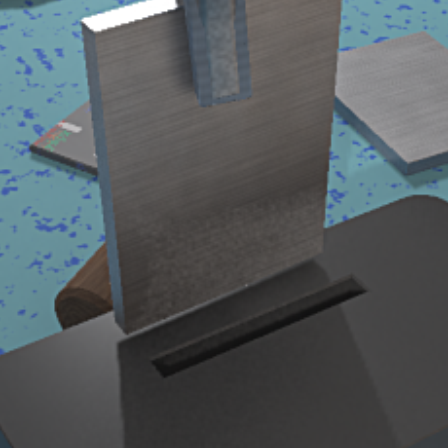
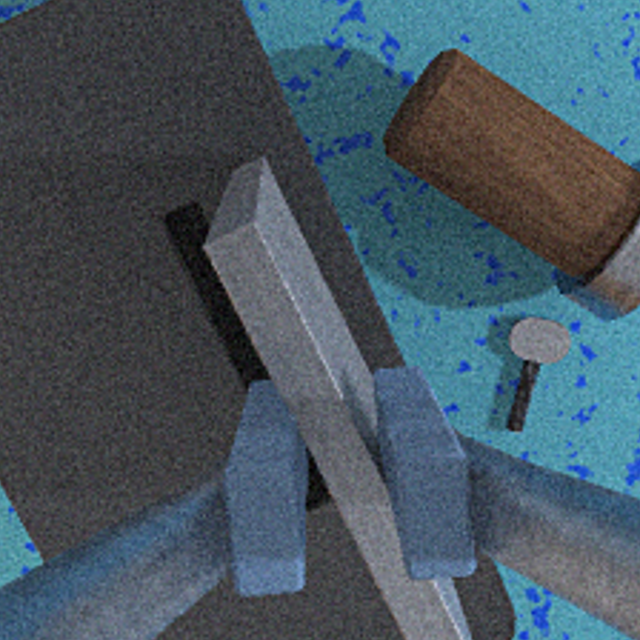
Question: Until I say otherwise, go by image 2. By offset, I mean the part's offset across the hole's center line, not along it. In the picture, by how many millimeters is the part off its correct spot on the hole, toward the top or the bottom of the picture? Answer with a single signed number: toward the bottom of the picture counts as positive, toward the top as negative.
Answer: -9.0 mm
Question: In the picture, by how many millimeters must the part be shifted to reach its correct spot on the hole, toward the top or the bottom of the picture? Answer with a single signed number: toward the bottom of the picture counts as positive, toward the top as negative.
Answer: +9.0 mm
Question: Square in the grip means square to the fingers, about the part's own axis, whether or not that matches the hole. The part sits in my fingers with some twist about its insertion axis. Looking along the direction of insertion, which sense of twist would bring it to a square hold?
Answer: Clockwise
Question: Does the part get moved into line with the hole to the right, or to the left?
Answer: left
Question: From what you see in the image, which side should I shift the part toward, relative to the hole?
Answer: The left
